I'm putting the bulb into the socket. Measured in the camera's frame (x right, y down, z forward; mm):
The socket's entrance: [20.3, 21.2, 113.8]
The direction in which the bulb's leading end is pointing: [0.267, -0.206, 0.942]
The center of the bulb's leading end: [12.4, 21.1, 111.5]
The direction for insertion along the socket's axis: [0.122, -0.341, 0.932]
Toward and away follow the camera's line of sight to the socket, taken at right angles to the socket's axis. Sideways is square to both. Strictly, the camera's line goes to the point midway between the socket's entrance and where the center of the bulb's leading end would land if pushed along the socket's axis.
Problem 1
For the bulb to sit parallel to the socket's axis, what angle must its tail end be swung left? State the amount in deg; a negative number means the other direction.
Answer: -8
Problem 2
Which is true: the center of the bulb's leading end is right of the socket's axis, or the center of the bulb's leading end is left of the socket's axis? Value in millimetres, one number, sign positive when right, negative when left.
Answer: -7.6
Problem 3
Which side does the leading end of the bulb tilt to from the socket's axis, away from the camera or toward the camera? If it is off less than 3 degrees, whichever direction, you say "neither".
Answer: Away
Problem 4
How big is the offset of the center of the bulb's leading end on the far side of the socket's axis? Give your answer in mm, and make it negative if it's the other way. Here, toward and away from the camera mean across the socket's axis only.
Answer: -1.4
